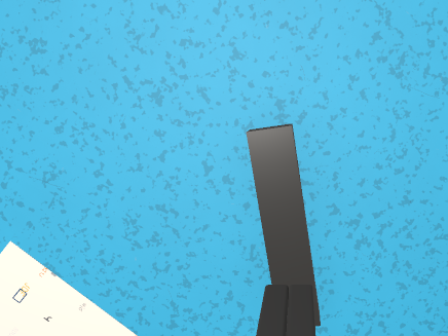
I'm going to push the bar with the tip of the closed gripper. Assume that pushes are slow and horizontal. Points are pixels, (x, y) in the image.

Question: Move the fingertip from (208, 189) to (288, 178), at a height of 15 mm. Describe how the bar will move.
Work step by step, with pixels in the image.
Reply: In the image, it goes mostly right.
The center of mass is at (285, 229).
The push's line passes above the center of mass.
Pushing right, above the center of mass, turns it clockwise.
Answer: It slides, and turns clockwise by about 20° (seen from above).
